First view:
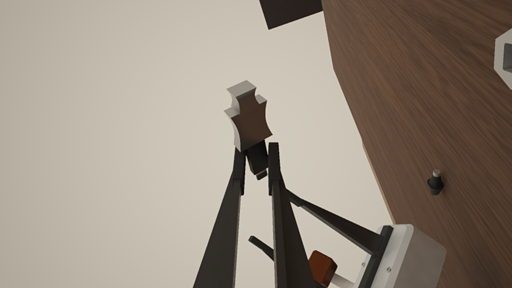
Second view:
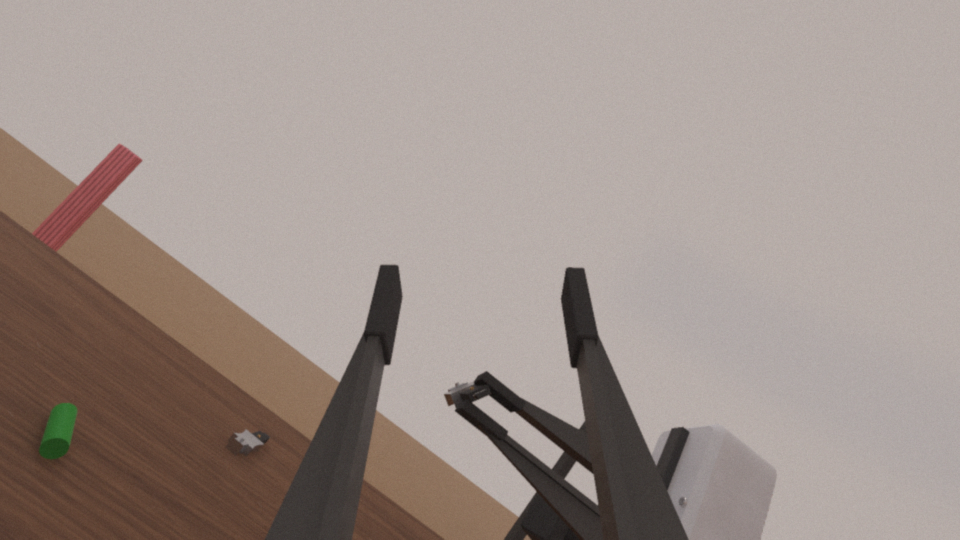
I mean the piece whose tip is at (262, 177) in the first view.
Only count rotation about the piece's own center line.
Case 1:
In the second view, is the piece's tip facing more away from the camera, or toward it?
toward

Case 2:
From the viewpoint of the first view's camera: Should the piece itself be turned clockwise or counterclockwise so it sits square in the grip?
clockwise
